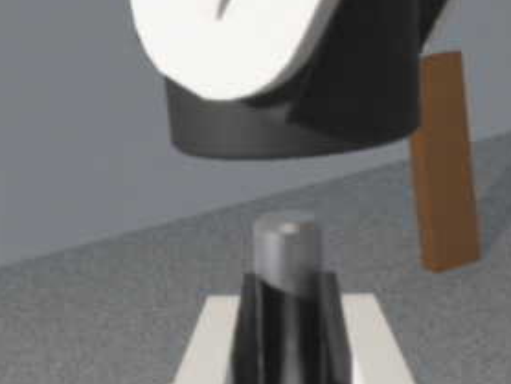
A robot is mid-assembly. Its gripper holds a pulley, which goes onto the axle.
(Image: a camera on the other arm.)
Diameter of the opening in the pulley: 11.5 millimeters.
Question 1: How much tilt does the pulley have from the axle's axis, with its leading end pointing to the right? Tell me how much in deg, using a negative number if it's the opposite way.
3
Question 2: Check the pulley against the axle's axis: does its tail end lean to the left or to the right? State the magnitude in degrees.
left, 3°
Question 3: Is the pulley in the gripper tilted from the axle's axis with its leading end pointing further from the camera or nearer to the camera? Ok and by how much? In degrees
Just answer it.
further, 1°
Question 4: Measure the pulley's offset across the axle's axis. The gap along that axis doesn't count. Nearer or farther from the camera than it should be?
farther
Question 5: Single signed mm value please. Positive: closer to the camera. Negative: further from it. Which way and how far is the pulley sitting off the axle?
-2
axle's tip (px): (288,217)
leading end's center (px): (294,137)
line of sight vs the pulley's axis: 81°
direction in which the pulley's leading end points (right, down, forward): [0.09, 0.97, 0.24]
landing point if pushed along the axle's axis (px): (295,213)
